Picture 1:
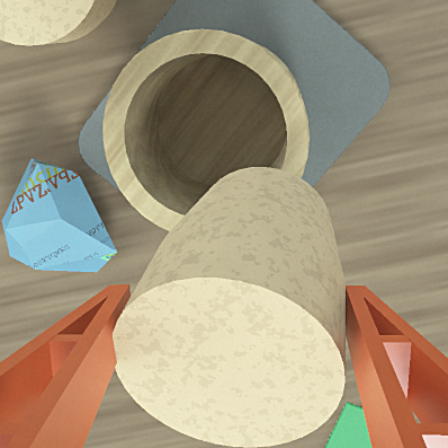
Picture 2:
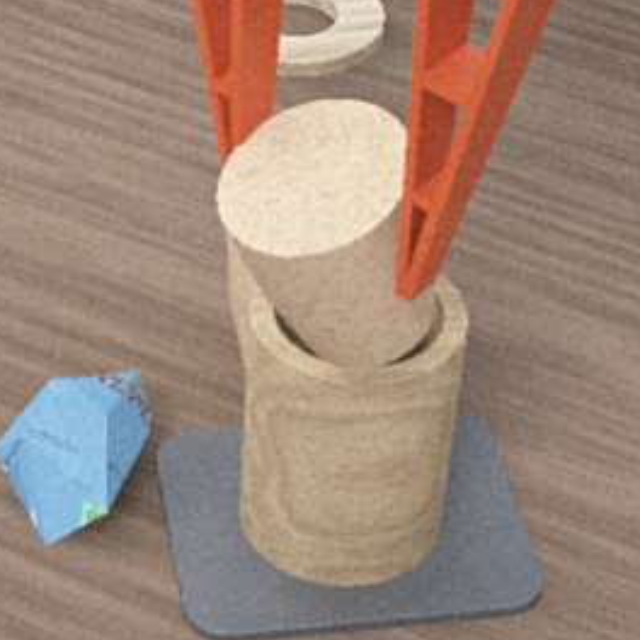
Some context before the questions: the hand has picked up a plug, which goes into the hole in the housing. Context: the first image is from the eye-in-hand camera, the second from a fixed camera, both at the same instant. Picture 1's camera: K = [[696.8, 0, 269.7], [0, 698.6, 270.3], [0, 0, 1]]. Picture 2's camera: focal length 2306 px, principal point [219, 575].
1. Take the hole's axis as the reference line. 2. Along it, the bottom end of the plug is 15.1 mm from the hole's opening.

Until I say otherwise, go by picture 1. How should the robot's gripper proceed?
Swing the plug's rear end 7° to the right and 21° toward the top of the picture, pivoting on its leading end. Shift the plug 13 mm to the left and 15 mm toward the top of the picture. Then push it straight in.
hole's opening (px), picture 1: [205, 138]
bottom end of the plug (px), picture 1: [265, 225]
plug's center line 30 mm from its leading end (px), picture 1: [237, 330]
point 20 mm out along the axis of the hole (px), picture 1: [192, 151]
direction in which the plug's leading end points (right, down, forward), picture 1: [0.15, -0.61, 0.78]
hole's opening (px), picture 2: [358, 311]
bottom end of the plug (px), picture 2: [369, 314]
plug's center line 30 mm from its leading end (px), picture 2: [327, 209]
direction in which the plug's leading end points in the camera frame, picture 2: [0.30, 0.52, 0.80]
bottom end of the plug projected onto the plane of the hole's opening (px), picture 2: [363, 376]
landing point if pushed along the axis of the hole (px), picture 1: [267, 208]
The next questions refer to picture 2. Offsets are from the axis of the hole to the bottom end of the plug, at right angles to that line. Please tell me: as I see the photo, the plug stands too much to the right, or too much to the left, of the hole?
Too much to the right
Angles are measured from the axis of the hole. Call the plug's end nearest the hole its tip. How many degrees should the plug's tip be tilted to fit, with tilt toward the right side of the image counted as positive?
-18°
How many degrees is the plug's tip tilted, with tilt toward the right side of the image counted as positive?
18°
